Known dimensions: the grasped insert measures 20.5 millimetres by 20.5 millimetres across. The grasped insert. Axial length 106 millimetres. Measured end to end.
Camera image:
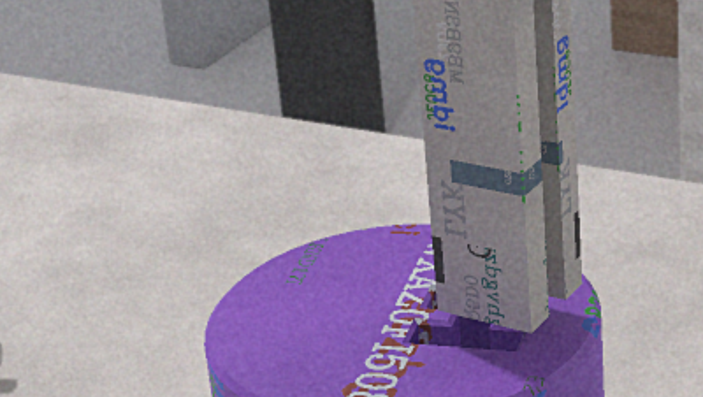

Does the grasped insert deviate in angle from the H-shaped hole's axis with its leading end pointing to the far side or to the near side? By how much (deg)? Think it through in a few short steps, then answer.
Leading end at (510, 297)
50 mm back along its center line: (495, 60)
If it were straight, that would be at (495, 60)
The difference has a component of 0.0 px to the far side
At about 2.16 px/mm, that's 0.0 / 2.16 = 0.0 mm
Its back end leans asin(0.0 / 50) = 0° that way
Answer: 0°
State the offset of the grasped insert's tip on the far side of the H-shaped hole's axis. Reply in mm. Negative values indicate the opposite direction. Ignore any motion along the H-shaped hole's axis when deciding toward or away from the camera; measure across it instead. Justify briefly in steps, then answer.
Leading end at (510, 297), H-shaped hole at (473, 316)
Gap along the axis ≈ 6.5 mm
Pushed straight in, it lands at (511, 325)
Its miss has a component of 11.2 px to the near side
Scale that way ≈ 2.59 px/mm
Offset = 11.2 / 2.59 = 4.3 mm
Answer: -4.3
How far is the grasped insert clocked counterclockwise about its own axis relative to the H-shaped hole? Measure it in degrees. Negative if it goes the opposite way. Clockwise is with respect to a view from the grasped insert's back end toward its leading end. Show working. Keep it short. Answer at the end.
Across its leading end, its midline runs from (464, 286) to (557, 308)
Matched to the H-shaped hole, that would run from (458, 293) to (562, 300)
So it's rolled about 17° clockwise
Answer: -17
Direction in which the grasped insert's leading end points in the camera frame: [0.11, 0.88, 0.47]
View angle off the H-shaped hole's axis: 59°
